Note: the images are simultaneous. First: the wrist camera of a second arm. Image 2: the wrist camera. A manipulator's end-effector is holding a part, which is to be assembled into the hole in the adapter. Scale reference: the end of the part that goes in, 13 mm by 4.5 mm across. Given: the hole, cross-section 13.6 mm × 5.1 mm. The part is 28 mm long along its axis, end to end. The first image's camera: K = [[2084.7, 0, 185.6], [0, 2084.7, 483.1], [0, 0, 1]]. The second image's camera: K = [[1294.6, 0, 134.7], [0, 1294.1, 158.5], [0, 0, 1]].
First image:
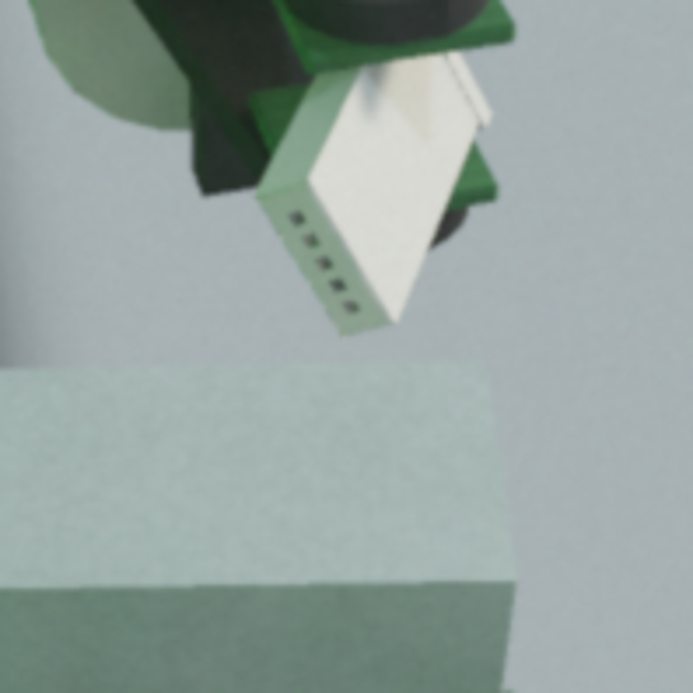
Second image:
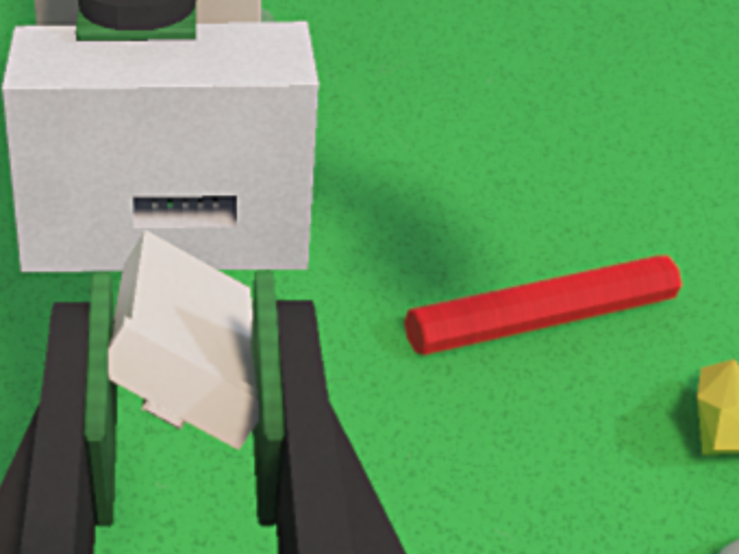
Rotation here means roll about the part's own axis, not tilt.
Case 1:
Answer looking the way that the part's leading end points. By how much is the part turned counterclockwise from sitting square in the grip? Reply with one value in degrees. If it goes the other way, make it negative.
-31.0

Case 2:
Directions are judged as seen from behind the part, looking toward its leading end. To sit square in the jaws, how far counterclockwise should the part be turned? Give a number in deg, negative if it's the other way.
31.0
